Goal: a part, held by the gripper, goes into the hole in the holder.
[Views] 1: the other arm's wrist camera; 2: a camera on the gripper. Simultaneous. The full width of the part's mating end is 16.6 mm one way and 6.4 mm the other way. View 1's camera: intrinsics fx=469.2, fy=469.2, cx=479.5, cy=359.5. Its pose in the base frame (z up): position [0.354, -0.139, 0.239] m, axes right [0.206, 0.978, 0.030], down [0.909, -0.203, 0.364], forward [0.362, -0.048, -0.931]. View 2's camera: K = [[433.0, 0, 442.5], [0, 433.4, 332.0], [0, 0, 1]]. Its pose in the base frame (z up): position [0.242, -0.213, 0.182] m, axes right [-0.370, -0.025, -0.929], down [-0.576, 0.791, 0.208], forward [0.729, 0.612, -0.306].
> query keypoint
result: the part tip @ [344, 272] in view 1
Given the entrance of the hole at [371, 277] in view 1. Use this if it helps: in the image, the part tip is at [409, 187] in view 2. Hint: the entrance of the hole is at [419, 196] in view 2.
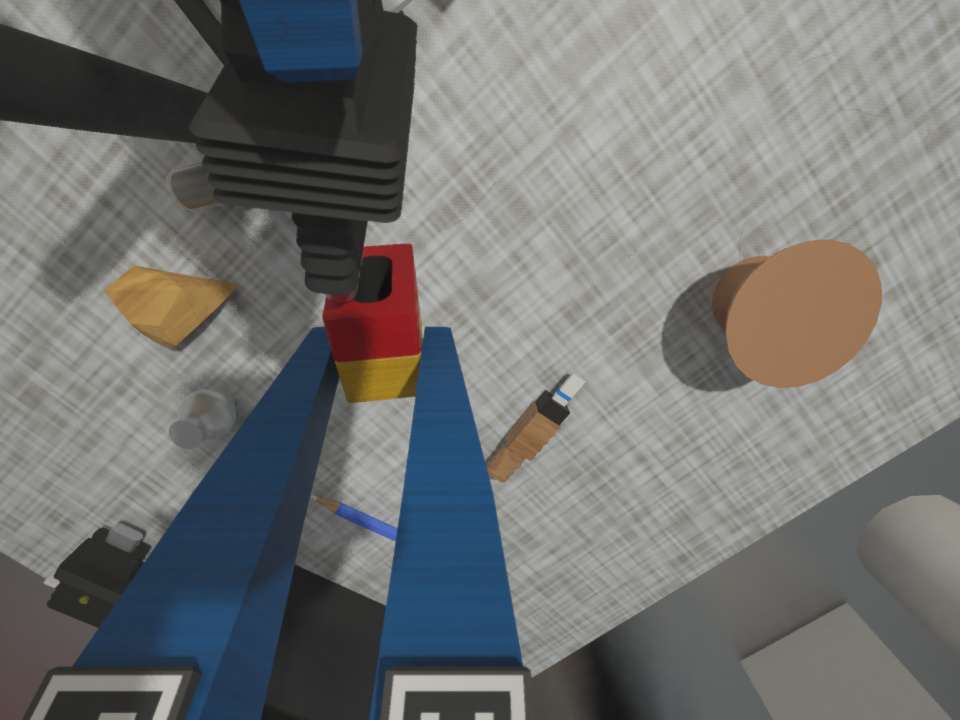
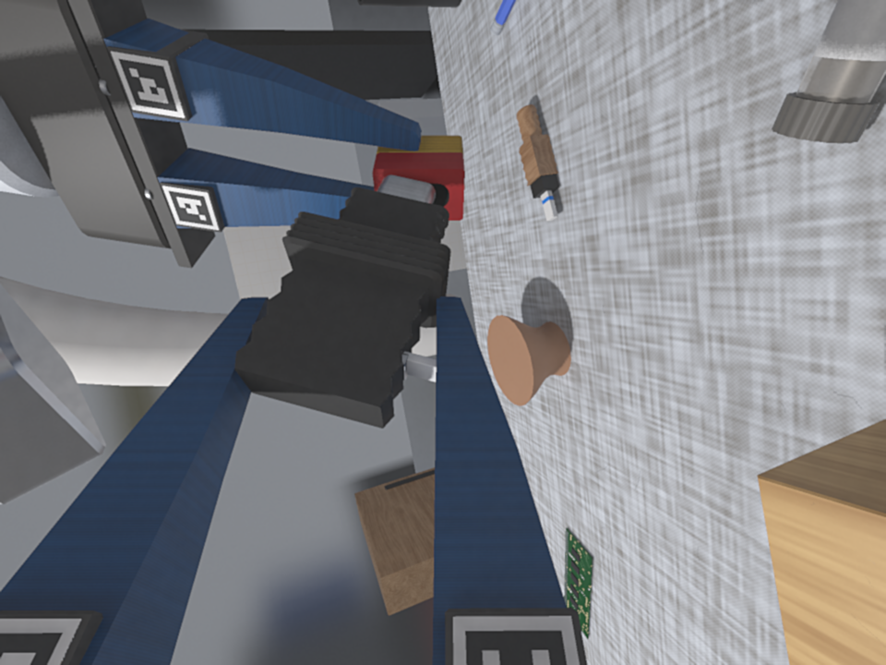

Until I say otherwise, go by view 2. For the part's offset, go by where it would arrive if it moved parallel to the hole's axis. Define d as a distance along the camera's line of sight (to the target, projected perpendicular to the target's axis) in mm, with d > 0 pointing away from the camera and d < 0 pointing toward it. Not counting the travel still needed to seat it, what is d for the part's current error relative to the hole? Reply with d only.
-4.5
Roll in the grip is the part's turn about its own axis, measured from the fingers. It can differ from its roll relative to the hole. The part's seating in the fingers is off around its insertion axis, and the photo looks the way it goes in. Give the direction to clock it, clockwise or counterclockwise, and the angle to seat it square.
counterclockwise, 4°
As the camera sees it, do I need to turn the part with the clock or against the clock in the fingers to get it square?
against
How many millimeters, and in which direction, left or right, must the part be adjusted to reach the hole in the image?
3.3 mm, right
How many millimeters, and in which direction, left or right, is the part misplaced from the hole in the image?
3.3 mm, left
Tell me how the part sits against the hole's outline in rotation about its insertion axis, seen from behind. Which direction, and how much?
Clockwise, 5 degrees
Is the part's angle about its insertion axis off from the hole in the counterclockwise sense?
No.
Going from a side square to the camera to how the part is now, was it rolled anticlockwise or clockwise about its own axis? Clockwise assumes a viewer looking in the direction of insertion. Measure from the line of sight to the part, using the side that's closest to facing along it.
Anticlockwise
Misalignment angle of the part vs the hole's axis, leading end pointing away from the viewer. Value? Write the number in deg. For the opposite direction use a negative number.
-10
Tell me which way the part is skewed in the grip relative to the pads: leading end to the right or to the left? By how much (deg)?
15 deg right
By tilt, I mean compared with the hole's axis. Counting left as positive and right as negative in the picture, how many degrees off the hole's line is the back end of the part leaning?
13°
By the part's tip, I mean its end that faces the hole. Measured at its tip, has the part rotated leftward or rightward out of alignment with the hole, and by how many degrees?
Rightward, 13°
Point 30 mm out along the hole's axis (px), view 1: [342, 128]
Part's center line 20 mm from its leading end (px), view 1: [336, 189]
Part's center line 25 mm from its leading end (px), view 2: [383, 244]
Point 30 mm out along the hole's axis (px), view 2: [416, 254]
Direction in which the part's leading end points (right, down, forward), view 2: [0.25, -0.81, 0.54]
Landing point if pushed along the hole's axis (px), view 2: [410, 181]
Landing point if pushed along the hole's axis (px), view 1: [347, 286]
